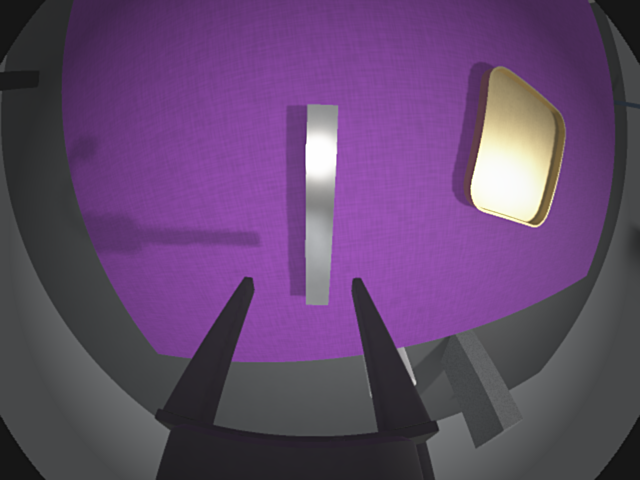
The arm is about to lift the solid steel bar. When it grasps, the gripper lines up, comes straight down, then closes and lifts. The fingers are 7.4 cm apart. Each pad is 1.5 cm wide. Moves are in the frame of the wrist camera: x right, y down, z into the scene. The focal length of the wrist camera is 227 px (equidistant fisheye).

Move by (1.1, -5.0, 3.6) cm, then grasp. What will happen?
The fingers miss it, and close on air.

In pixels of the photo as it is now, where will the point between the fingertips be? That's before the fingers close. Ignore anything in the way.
(317, 221)

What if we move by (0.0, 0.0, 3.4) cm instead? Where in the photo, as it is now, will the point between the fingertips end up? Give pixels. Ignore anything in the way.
(305, 277)

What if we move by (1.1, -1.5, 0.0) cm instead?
(316, 265)

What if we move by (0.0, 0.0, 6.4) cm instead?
(307, 272)

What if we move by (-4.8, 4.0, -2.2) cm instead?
(235, 342)
